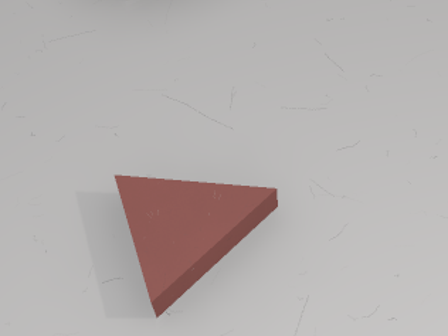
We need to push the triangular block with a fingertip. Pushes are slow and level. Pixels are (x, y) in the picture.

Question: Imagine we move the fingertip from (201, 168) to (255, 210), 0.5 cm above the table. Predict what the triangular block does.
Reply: It slides, and turns clockwise by about 20° (seen from above).
